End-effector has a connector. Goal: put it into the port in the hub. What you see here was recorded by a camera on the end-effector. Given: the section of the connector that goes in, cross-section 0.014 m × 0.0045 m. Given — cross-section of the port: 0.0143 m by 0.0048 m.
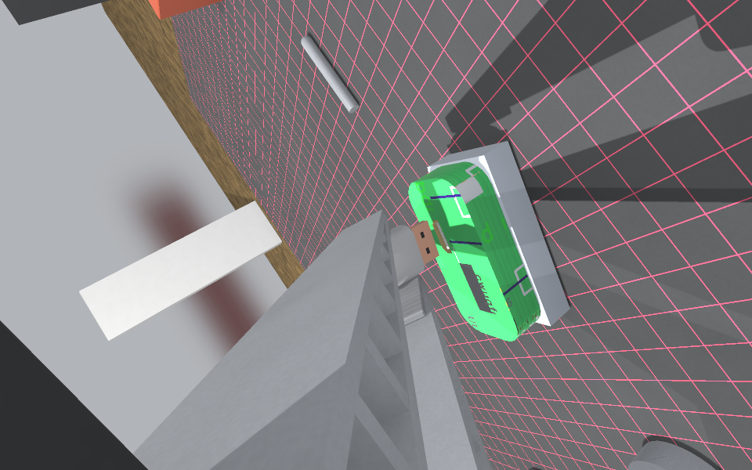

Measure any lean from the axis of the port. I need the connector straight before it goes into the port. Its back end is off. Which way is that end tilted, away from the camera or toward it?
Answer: Toward the camera.

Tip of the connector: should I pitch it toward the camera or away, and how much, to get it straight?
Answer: Toward, 6°

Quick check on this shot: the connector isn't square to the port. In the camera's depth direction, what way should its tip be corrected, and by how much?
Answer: Toward the camera, 6°

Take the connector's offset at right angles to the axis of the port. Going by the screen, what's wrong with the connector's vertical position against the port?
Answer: It's high

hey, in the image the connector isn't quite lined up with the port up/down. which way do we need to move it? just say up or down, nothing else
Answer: down

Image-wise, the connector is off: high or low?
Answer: High

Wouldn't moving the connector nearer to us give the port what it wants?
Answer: No

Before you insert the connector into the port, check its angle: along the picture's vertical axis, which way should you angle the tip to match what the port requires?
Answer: Up

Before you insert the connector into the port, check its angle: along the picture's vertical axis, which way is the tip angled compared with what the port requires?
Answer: Down

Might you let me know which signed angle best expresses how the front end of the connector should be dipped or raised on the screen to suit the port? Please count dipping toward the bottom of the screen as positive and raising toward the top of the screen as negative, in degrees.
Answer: -4°
